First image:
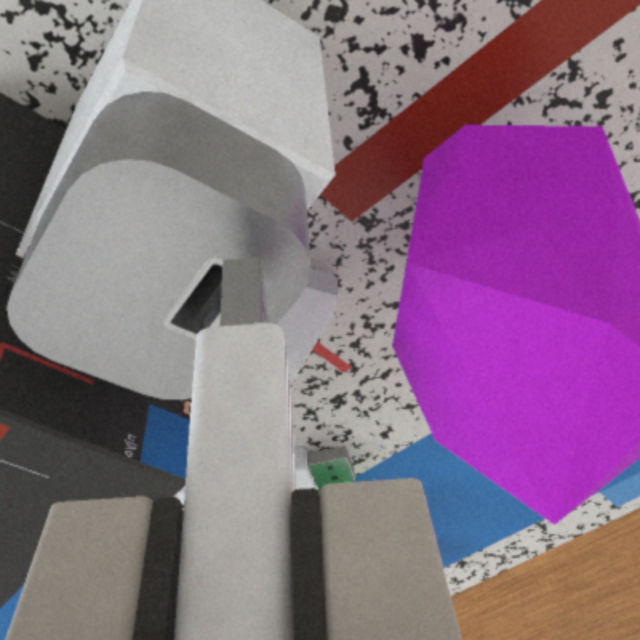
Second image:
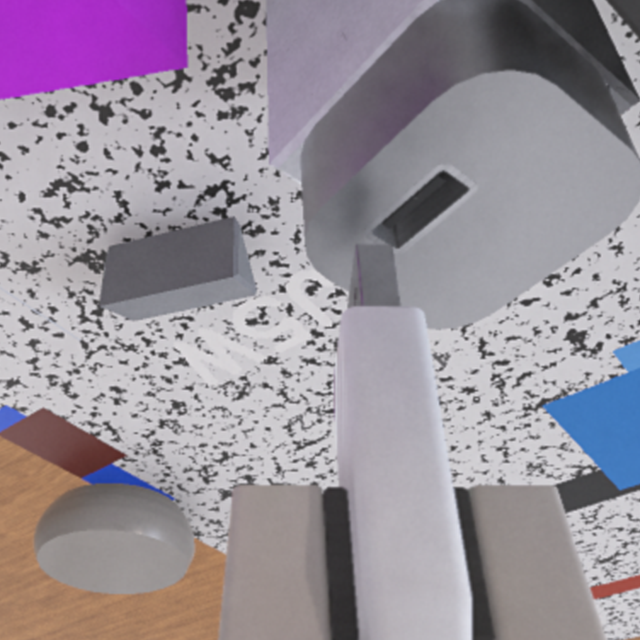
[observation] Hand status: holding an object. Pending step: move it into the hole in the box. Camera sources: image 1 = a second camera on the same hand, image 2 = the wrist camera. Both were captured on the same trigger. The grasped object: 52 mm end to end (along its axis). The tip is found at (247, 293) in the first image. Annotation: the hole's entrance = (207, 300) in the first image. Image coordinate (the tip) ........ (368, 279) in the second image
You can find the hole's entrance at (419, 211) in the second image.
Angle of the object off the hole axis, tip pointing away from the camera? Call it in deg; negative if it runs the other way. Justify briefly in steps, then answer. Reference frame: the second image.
If it were straight, the object would be seen about 46° from end-on
It's seen about 43° from end-on
Its rear end leans 46 - 43 = 3° towards the camera, so its tip points away from the camera
So: 3
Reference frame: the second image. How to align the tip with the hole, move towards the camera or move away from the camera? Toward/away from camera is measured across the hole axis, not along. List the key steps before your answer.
The second image: tip at (368, 279), hole at (419, 211)
The first image: tip at (247, 293), hole at (207, 300)
Let g be the gap along the axis, d the offset away from the second image's camera, and s the offset to the right in the second image
s ≈ -7.4 mm
In the second image it looks 7.0 mm out along the axis: 0.67 g + 0.74 d + 0.04 s = 7.0
In the first image it looks -1.3 mm out along the axis: 0.67 g - 0.67 d + 0.33 s = -1.3
Solving: g = 6.1 mm, d = 4.4 mm
So: towards
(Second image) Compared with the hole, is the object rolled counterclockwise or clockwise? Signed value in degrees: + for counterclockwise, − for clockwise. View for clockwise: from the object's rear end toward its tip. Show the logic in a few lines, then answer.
Across its tip, its midline runs from (350, 279) to (386, 279)
Matched to the hole, that would run from (355, 271) to (381, 287)
So it's rolled about 37° counterclockwise
So: 37
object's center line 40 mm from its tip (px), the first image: (243, 622)
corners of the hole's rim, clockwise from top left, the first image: (213, 261), (247, 277), (201, 336), (168, 322)
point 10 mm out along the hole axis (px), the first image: (202, 354)
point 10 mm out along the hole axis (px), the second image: (429, 268)
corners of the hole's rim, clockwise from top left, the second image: (369, 232), (442, 168), (471, 188), (397, 249)
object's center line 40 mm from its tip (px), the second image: (399, 567)
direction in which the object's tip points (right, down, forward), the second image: [0.02, -0.77, 0.64]
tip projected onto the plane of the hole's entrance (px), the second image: (364, 246)
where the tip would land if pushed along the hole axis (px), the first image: (248, 262)
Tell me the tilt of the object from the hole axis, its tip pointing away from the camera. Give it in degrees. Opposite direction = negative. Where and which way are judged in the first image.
-3
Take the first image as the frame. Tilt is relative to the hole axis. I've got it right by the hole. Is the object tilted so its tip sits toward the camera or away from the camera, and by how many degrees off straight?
Tip toward the camera, 3°
